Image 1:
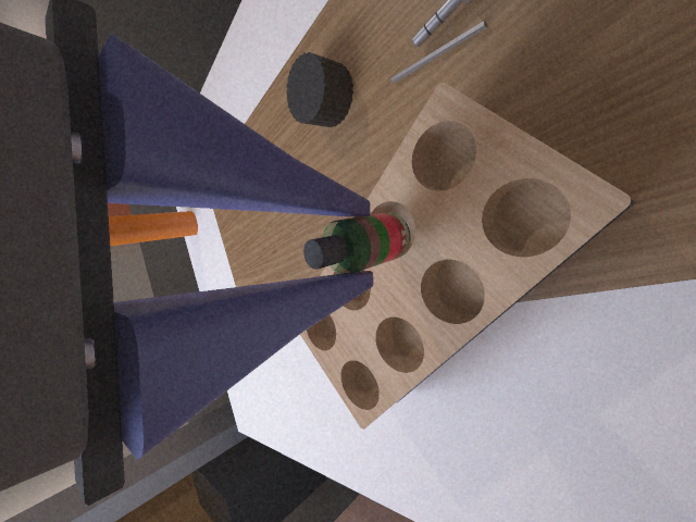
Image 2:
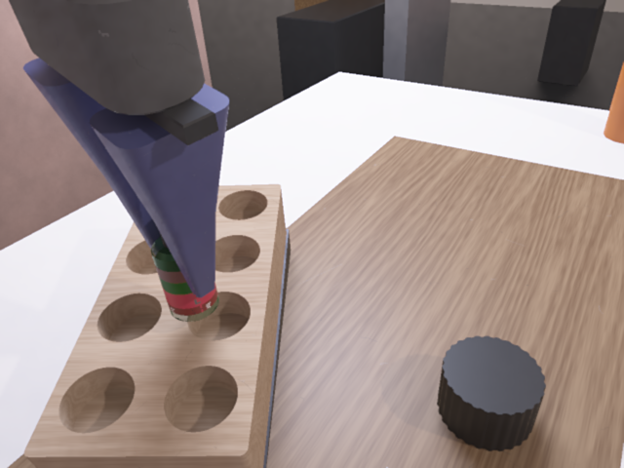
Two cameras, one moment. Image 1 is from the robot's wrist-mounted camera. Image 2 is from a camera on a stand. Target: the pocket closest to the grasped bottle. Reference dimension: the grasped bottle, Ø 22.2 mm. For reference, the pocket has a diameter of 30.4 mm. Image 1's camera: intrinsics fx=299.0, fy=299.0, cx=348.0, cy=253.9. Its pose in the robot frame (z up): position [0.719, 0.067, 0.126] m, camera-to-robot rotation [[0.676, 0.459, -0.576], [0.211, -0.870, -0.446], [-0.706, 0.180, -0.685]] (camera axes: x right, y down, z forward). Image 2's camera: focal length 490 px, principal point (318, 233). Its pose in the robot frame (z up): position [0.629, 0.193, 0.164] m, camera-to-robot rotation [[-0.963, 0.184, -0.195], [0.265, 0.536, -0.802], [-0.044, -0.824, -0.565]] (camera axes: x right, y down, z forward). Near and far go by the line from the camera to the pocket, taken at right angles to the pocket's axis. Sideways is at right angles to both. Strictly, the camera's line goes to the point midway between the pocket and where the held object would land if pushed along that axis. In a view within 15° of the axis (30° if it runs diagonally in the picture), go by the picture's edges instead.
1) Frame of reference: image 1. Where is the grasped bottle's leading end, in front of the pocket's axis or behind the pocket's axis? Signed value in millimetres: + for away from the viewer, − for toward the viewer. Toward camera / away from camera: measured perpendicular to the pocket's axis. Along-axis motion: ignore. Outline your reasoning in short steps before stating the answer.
Image 1: leading end at (392, 235), pocket at (389, 230)
Image 2: leading end at (195, 307), pocket at (219, 314)
Let g be the gap along the axis, d the offset away from image 1's camera, and s the offset downward in image 1
s ≈ 2.6 mm
In image 1 it looks -1.5 mm out along the axis: 0.55 g + 0.83 d - 0.01 s = -1.5
In image 2 it looks -9.3 mm across the axis (right is positive): 0.91 d - 0.41 s = -9.3
Solving: g = 11.0 mm, d = -9.0 mm
Answer: -9.0
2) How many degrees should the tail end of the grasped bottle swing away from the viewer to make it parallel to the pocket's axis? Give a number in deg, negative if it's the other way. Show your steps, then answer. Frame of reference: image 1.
Leading end at (392, 235)
30 mm back along its center line: (350, 245)
If it were straight, that would be at (352, 239)
The difference has a component of 3.1 px away from the viewer
At about 1.85 px/mm, that's 3.1 / 1.85 = 1.7 mm
Its tail end leans asin(1.7 / 30) = 3° that way, so its leading end points toward the viewer
Answer: -3
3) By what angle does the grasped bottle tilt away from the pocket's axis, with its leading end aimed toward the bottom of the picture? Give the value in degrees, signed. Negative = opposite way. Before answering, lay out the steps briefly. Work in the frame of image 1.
Leading end at (392, 235)
30 mm back along its center line: (350, 245)
If it were straight, that would be at (352, 239)
The difference has a component of 6.1 px toward the bottom of the picture
At about 2.46 px/mm, that's 6.1 / 2.46 = 2.5 mm
Its tail end leans asin(2.5 / 30) = 5° that way, so its leading end points toward the top of the picture
Answer: -5
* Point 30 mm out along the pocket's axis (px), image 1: (352, 233)
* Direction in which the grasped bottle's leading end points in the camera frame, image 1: [0.69, -0.19, 0.70]
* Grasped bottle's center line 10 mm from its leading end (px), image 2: (191, 290)
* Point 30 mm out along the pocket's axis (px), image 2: (207, 270)
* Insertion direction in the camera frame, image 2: [0.05, 0.76, 0.65]
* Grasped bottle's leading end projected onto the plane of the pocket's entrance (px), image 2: (200, 322)
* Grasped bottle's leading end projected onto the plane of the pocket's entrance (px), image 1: (404, 234)
